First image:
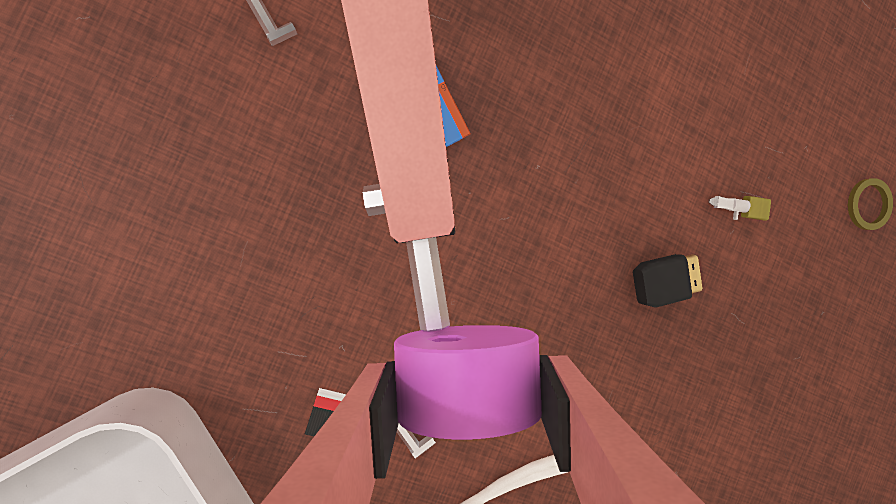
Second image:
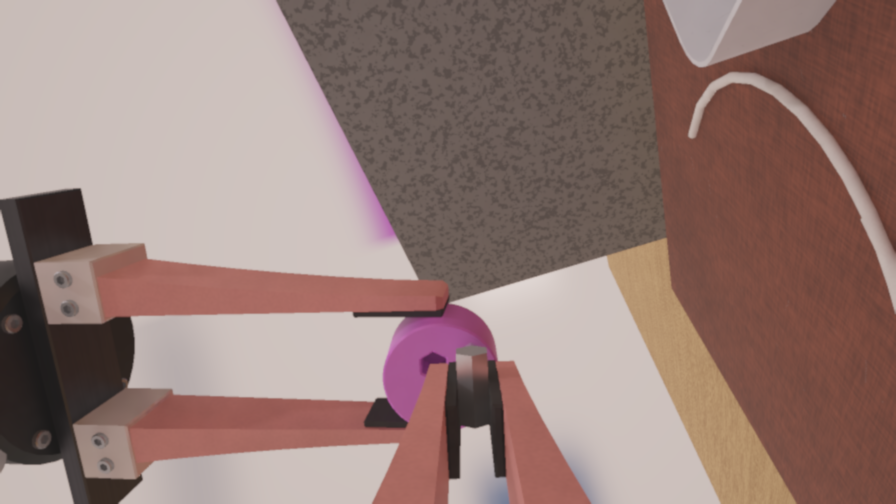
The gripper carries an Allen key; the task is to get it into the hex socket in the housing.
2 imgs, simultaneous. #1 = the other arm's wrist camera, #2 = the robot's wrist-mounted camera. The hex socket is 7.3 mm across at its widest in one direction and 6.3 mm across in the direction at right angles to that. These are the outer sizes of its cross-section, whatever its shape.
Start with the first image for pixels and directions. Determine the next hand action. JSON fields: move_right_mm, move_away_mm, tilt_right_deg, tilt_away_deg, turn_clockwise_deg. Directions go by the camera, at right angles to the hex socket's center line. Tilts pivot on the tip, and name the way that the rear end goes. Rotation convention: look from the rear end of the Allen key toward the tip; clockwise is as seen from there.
{"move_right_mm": 2.3, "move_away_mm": -9.5, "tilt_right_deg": 6, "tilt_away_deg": 0, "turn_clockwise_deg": 0}
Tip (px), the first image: (435, 329)
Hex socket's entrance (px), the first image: (446, 338)
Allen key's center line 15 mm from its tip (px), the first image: (424, 261)
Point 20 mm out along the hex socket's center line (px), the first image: (442, 239)
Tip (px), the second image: (471, 355)
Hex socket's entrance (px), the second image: (433, 366)
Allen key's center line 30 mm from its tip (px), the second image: (473, 404)
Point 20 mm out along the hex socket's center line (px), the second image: (429, 407)
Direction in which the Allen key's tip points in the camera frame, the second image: [0.03, -0.13, 0.99]
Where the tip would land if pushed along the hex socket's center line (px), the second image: (471, 354)
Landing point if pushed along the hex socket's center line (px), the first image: (435, 331)
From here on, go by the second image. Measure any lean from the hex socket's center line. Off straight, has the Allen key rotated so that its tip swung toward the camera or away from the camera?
Away from the camera
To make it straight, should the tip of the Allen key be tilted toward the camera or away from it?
The tip should be tilted 6.4° toward the camera.
